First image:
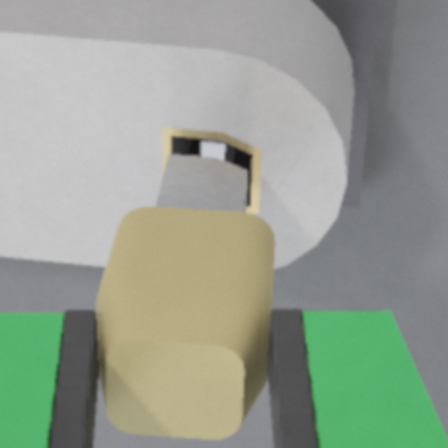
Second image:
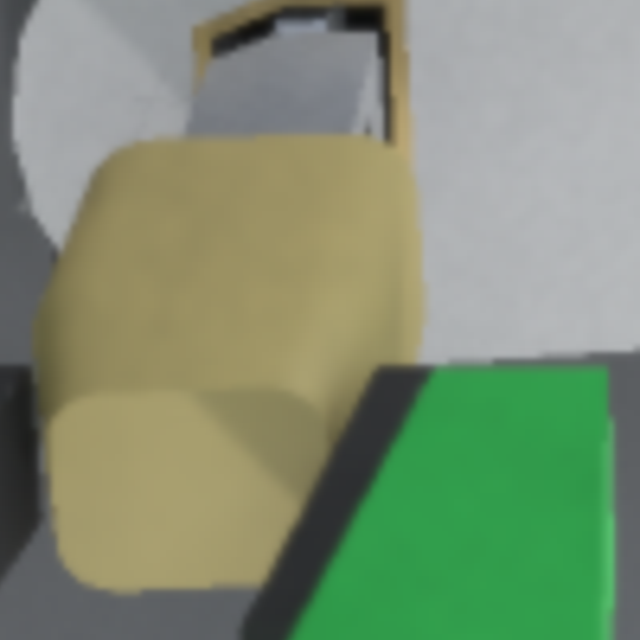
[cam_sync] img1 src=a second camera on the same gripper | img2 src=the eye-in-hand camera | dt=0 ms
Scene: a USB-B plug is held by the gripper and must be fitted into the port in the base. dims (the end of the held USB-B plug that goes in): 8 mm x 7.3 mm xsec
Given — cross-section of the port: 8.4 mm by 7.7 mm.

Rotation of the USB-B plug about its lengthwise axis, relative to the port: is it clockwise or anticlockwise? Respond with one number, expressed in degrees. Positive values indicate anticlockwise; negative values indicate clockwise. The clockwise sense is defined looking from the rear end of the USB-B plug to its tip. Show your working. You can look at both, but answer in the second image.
Across its tip, its midline runs from [214, 116] to [383, 110]
Matched to the port, that would run from [214, 116] to [383, 110]
So it's rolled about 0°
=> 0

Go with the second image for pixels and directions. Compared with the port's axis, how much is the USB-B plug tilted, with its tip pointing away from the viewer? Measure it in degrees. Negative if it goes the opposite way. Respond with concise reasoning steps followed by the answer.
If it were straight, the USB-B plug would be seen about 22° from end-on
It's seen about 28° from end-on
Its rear end leans 28 - 22 = 6° away from the viewer, so its tip points toward the viewer
=> -6

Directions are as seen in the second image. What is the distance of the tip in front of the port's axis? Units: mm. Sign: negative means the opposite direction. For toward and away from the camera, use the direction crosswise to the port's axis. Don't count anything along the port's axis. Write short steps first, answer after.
The second image: tip at [299, 113], port at [304, 94]
The first image: tip at [207, 194], port at [211, 176]
Let g be the gap along the axis, d the offset away from the second image's camera, and s the offset to the right in the second image
s ≈ -0.1 mm
In the second image it looks 0.8 mm out along the axis: 0.36 g + 0.93 d = 0.8
In the first image it looks 1.7 mm out along the axis: 0.56 g - 0.83 d - 0.03 s = 1.7
Solving: g = 2.7 mm, d = -0.2 mm
=> 0.2

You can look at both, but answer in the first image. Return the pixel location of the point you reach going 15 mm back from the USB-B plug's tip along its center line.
[192, 282]

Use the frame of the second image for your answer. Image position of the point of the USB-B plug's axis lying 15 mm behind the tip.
[249, 288]

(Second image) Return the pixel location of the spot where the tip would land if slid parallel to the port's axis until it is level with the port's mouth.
[303, 91]

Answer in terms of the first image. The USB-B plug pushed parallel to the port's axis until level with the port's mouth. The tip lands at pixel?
[211, 178]
